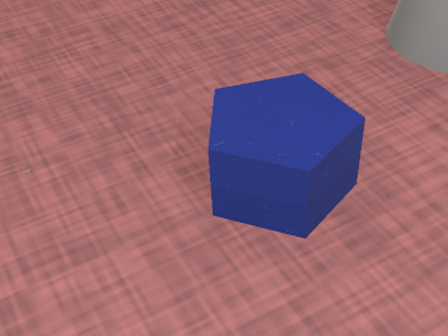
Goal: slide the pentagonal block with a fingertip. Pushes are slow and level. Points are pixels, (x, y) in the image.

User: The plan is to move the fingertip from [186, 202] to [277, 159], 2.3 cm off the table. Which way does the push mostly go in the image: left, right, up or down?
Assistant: right

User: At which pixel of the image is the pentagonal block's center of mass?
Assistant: [279, 151]

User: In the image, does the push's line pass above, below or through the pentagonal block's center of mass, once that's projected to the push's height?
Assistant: Below it

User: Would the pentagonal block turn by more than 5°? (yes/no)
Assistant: yes
